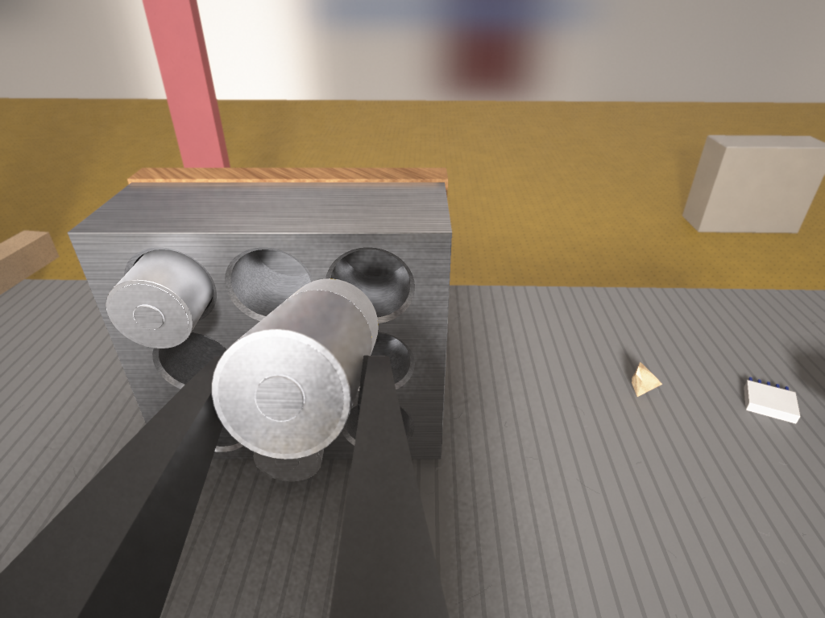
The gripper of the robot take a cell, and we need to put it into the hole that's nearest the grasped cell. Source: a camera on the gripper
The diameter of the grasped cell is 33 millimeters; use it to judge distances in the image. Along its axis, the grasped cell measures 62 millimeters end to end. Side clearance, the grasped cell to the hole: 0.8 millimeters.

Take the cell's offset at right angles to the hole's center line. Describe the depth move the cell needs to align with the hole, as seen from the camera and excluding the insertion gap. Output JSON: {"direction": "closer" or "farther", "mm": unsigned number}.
{"direction": "farther", "mm": 8.7}
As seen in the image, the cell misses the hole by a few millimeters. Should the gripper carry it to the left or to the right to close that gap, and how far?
To the right, 12.2 mm
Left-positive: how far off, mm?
12.2 mm
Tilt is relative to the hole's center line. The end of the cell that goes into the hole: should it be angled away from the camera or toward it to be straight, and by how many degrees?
Toward the camera, 19°
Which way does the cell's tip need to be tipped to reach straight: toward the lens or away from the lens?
Toward the lens, by 19°.
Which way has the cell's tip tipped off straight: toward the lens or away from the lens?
Away from the lens, by 19°.
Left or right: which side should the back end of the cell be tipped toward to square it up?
Right
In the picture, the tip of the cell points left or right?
right
